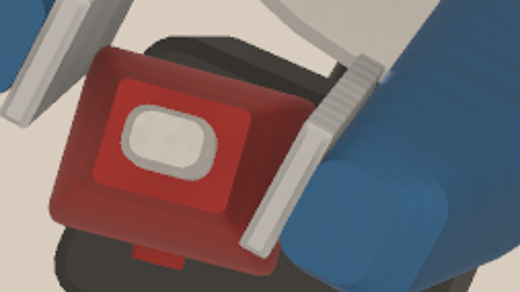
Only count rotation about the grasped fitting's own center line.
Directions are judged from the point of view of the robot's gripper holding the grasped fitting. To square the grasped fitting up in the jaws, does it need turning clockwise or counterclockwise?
Counterclockwise
